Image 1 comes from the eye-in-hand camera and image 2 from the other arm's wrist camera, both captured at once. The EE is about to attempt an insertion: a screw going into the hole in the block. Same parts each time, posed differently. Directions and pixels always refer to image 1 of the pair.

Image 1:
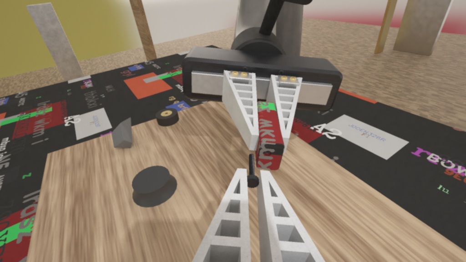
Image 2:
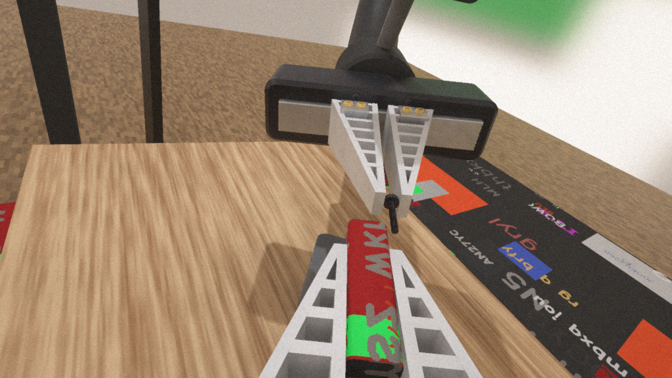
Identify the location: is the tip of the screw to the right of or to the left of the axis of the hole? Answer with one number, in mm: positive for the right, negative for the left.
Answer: -9.9
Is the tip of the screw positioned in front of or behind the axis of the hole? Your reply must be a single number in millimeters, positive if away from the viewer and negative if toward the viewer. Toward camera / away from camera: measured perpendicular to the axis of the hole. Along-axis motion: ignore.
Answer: -2.5
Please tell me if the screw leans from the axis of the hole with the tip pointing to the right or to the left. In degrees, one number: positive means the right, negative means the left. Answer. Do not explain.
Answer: 1
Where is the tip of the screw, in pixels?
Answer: x=251, y=155
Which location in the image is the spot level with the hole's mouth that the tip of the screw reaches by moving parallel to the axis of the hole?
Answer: x=251, y=151
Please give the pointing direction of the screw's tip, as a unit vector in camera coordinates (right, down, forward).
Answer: [0.06, -0.56, 0.83]

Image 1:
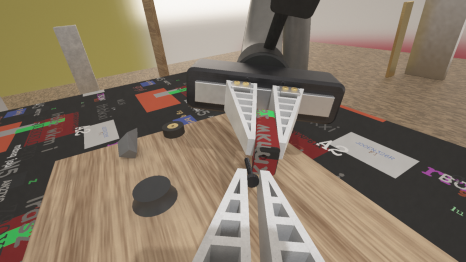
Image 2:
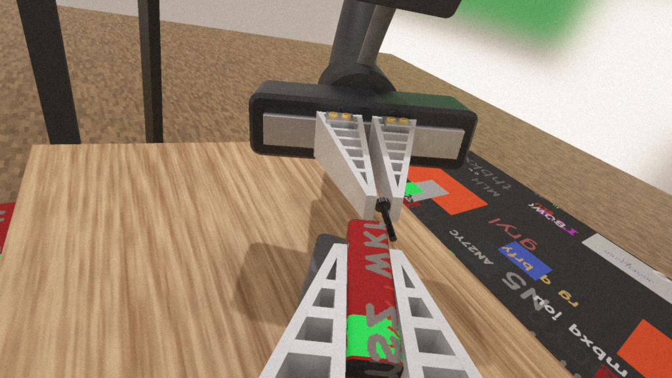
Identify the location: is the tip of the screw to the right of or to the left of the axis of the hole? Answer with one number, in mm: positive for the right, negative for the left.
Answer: -9.9
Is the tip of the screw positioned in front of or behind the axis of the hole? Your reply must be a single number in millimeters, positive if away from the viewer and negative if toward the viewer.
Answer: 0.9
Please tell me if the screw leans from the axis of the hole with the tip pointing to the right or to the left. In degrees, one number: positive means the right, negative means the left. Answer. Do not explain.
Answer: -10
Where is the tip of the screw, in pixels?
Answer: x=246, y=159
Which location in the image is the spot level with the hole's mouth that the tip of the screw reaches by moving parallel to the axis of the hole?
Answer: x=246, y=158
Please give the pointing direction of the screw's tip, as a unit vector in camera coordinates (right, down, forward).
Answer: [-0.08, -0.41, 0.91]

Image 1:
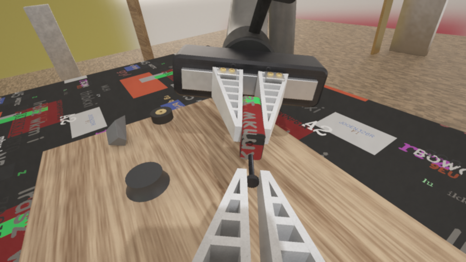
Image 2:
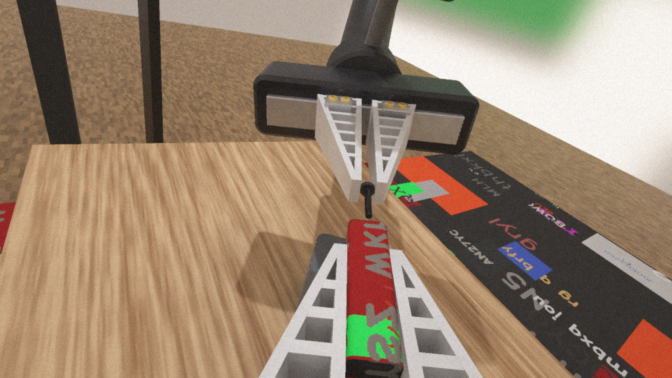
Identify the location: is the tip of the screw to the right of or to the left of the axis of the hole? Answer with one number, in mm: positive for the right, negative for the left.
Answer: 0.0
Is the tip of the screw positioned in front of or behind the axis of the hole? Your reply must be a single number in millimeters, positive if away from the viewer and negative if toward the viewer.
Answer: 0.0
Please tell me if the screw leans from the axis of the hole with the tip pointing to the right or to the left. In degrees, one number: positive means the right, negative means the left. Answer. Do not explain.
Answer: 0
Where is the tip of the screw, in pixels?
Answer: x=250, y=155
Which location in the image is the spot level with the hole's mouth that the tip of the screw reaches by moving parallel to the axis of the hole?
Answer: x=250, y=143
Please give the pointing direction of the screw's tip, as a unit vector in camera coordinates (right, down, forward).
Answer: [0.04, -0.55, 0.83]
